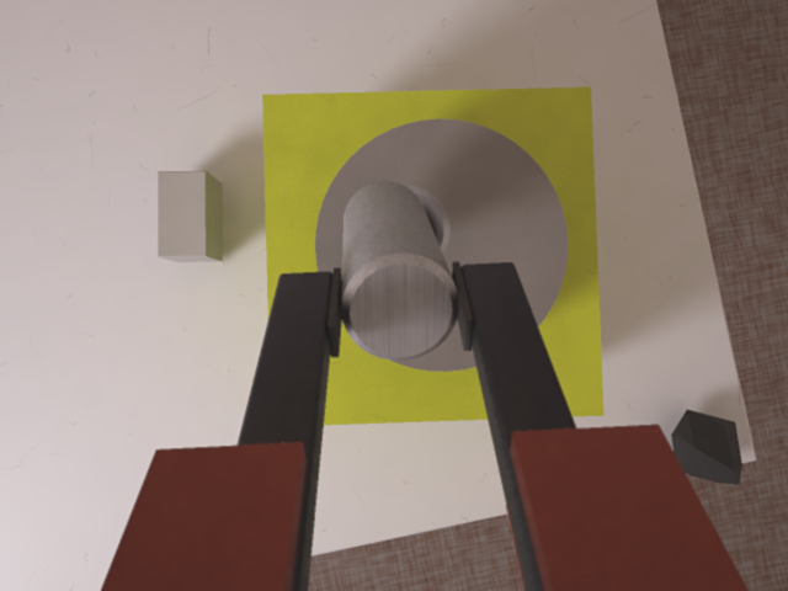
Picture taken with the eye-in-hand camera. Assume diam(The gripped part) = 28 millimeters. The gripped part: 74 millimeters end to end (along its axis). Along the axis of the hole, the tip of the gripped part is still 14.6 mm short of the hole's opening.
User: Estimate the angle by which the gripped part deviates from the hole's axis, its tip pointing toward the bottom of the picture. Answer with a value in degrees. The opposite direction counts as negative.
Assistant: -25
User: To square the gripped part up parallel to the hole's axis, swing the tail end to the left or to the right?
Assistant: Left
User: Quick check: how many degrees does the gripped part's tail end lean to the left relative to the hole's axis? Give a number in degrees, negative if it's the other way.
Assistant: -3
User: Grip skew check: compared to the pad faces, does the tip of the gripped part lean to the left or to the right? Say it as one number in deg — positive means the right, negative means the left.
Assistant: -3
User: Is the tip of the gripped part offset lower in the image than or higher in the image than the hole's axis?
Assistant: Higher
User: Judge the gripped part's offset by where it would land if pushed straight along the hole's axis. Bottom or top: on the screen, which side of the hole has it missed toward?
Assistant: top
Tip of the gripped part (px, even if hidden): (384, 220)
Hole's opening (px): (404, 229)
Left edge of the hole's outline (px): (365, 229)
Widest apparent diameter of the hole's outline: 79 px
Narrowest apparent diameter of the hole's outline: 78 px
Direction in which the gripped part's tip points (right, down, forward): [-0.07, -0.40, 0.91]
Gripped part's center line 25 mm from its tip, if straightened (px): (384, 207)
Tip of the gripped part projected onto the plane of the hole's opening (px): (384, 226)
